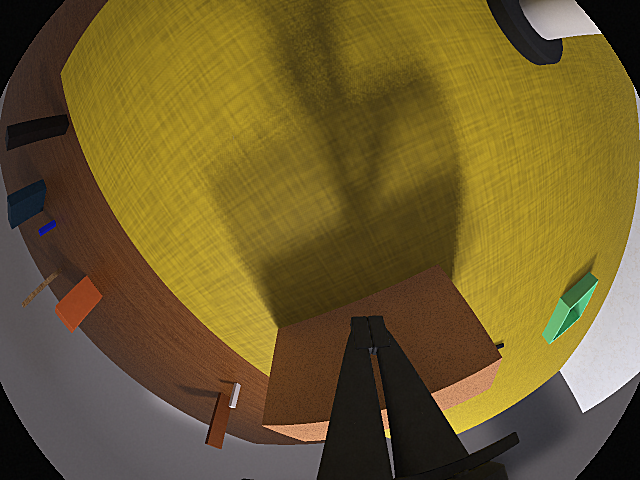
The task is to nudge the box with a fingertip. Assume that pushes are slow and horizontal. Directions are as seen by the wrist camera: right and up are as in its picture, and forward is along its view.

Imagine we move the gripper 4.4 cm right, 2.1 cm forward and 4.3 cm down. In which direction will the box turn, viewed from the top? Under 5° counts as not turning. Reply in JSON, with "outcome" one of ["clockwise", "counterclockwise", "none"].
{"outcome": "clockwise"}

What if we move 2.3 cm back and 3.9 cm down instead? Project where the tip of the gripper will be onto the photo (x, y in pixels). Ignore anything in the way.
[368, 399]

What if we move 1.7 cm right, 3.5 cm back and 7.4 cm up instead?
[424, 167]

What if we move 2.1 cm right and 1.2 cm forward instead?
[395, 311]

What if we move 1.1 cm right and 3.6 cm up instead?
[387, 254]

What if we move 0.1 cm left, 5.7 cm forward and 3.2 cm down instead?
[348, 330]

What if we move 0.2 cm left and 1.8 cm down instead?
[361, 348]

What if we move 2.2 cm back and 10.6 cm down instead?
[357, 461]

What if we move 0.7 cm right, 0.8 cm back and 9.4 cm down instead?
[366, 437]
